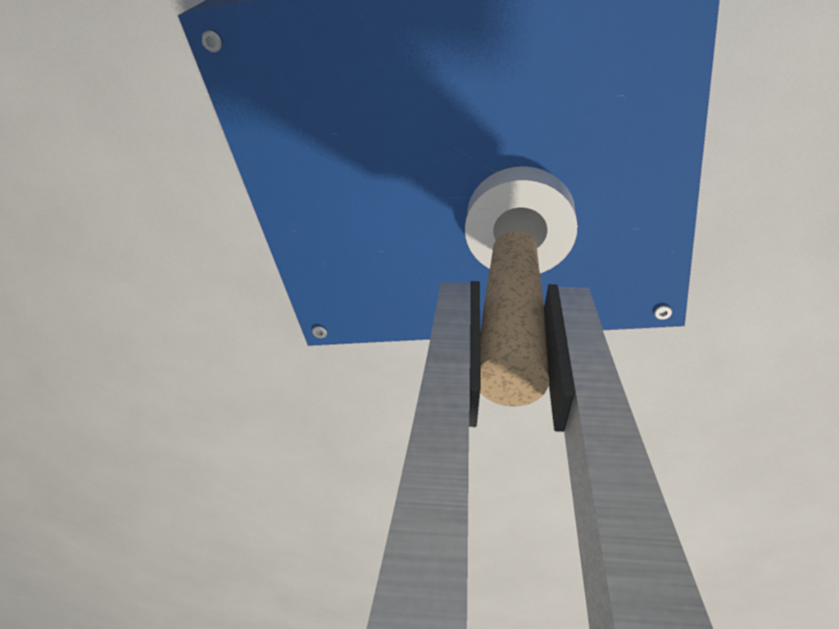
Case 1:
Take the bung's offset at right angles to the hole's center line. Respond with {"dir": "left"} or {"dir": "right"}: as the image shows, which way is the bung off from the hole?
{"dir": "left"}
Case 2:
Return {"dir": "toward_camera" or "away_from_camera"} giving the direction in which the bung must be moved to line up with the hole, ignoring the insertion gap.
{"dir": "toward_camera"}
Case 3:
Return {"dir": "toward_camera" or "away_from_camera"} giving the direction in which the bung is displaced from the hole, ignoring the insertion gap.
{"dir": "away_from_camera"}
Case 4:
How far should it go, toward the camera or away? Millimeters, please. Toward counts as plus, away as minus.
+3 mm
